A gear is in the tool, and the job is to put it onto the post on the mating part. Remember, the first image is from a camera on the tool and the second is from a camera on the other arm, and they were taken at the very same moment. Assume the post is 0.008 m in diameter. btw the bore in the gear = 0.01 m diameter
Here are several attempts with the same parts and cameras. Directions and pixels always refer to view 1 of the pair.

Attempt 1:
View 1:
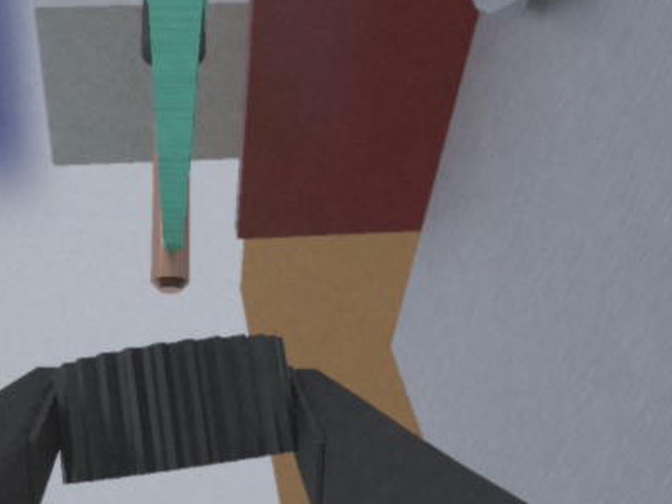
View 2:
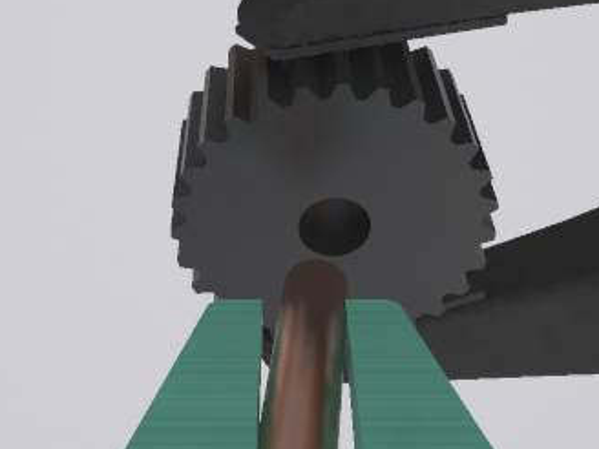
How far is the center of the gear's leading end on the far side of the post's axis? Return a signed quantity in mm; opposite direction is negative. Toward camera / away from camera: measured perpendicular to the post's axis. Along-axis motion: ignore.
-1.5
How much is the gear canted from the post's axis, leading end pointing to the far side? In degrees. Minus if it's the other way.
-6.5
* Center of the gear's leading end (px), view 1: (168, 356)

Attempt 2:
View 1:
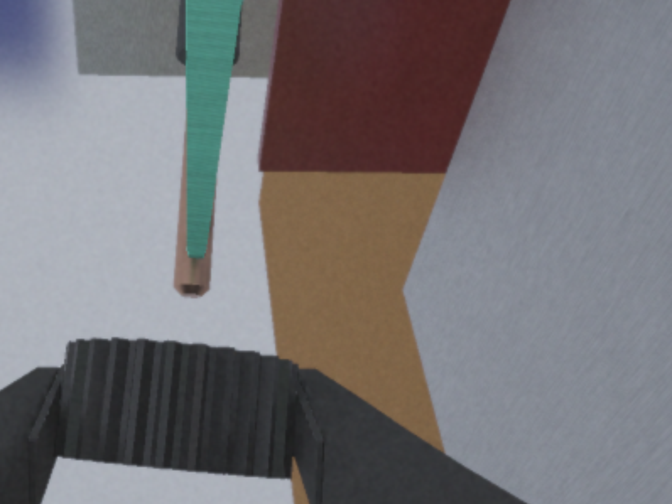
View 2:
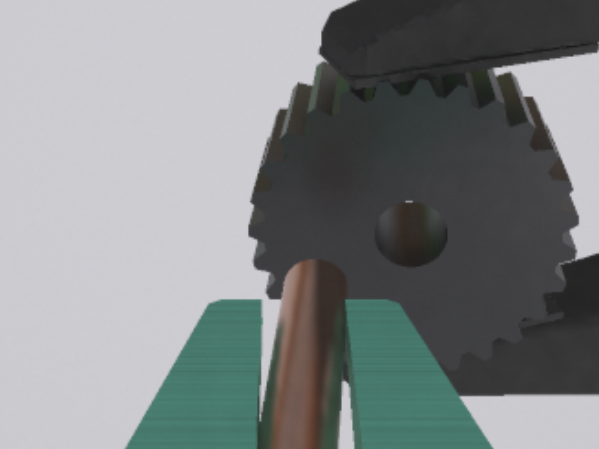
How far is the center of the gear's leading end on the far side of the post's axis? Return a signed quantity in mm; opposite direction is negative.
-12.0
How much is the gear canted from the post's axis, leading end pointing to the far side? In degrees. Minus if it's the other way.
-0.1
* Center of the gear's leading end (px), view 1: (182, 356)

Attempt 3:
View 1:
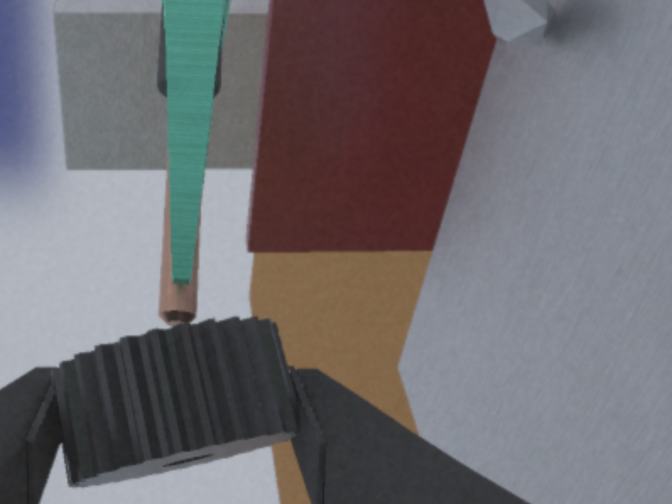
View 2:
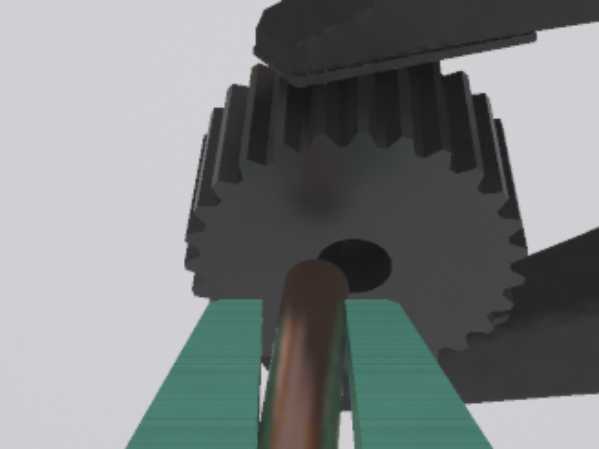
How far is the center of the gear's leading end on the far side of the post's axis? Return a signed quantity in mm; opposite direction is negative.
-4.4
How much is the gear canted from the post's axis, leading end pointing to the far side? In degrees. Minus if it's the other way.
-2.0
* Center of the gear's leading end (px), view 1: (165, 352)
